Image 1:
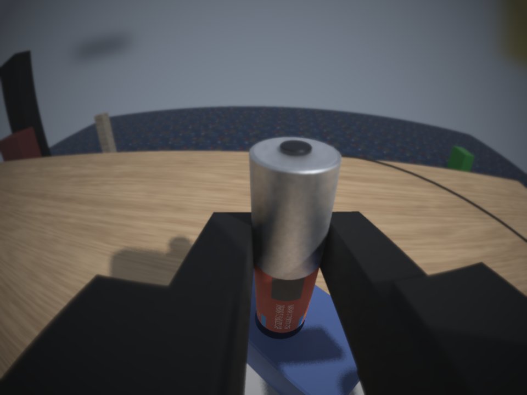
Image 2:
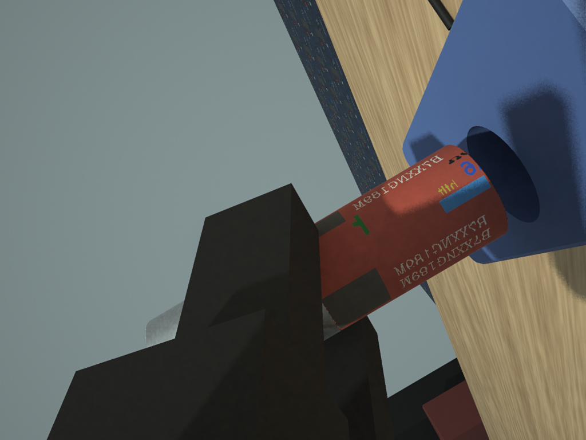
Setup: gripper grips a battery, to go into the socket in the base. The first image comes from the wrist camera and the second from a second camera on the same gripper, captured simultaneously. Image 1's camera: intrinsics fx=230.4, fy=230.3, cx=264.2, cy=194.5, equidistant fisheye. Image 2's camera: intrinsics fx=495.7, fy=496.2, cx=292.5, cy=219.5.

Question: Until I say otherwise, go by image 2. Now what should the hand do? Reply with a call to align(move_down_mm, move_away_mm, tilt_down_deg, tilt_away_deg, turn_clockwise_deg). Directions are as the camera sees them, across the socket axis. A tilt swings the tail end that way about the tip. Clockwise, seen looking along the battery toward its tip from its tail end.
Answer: align(0.1, 0.4, 0, 0, 0)
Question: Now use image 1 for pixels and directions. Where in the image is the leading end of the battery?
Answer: (281, 311)
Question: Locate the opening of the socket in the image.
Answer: (279, 316)
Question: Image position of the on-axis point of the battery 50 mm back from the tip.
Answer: (290, 220)
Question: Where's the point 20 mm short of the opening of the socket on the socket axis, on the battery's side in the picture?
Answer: (282, 293)
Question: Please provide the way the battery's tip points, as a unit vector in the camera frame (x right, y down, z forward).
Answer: [0.00, 0.84, 0.54]
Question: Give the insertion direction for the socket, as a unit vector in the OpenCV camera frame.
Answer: [0.00, 0.84, 0.54]
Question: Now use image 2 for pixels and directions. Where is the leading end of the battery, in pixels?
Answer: (475, 189)
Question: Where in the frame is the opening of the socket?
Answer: (500, 174)
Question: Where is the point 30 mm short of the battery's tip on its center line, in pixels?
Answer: (345, 265)
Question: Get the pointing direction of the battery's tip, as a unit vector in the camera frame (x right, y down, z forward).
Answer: [0.86, -0.51, -0.01]
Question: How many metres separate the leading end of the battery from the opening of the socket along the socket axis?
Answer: 0.0060 m
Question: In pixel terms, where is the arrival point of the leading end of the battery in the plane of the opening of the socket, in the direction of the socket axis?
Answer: (501, 173)
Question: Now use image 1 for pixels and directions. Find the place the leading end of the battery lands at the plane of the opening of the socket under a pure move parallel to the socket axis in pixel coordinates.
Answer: (280, 317)
